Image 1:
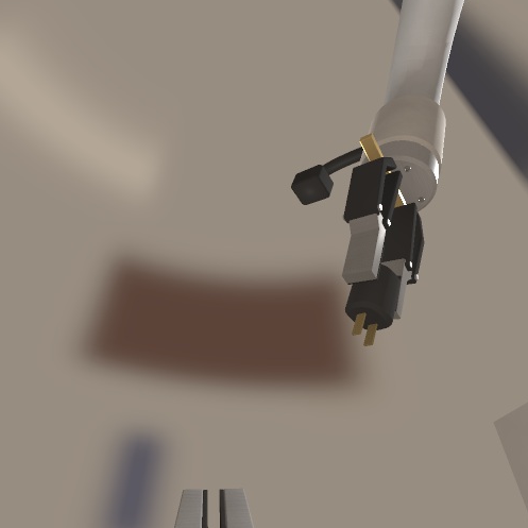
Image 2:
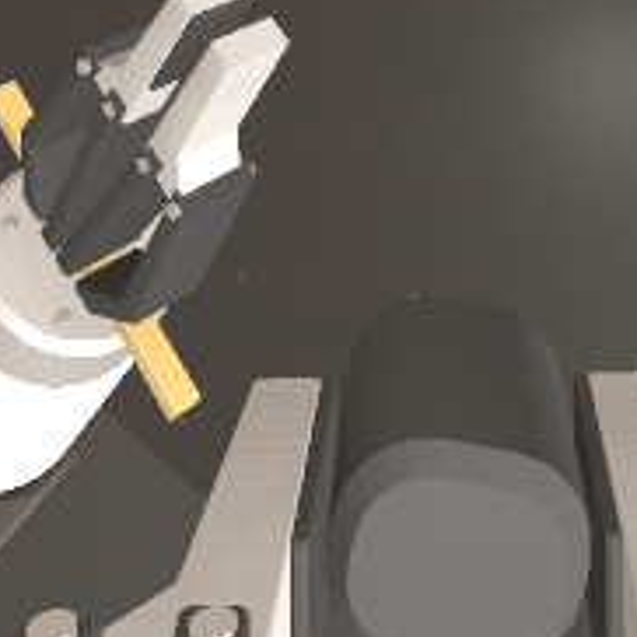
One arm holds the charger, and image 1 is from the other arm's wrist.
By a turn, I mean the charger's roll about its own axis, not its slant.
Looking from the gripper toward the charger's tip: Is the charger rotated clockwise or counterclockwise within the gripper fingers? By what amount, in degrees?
12.9° clockwise
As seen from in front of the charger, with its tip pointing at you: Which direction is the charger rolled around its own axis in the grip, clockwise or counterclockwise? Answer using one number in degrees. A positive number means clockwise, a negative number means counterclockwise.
-12.9
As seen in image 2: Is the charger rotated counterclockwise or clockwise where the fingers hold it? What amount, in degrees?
12.9° clockwise
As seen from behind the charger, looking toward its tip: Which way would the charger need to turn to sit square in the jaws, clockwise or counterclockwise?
Counterclockwise
